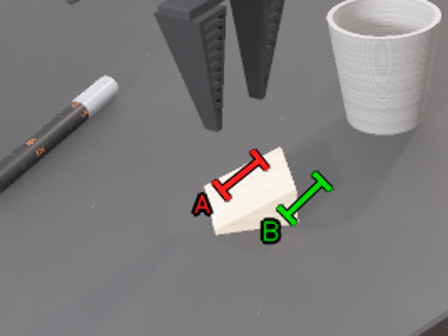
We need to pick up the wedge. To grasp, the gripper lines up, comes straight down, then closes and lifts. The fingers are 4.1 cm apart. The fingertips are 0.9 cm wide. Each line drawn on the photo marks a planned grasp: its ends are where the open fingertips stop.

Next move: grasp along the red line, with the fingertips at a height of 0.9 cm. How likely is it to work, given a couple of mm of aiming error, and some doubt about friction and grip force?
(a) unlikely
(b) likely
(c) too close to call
a
